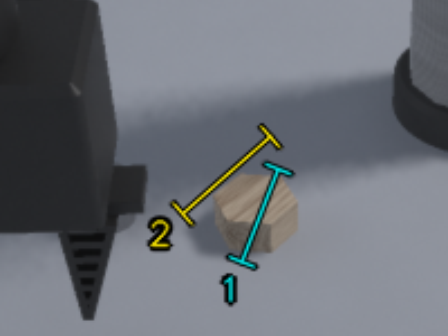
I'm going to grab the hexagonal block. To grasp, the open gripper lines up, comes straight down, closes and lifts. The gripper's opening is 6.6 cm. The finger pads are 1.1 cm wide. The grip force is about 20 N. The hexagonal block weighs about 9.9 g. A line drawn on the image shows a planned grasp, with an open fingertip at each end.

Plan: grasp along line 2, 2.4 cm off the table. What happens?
The fingers miss it, and close on air.
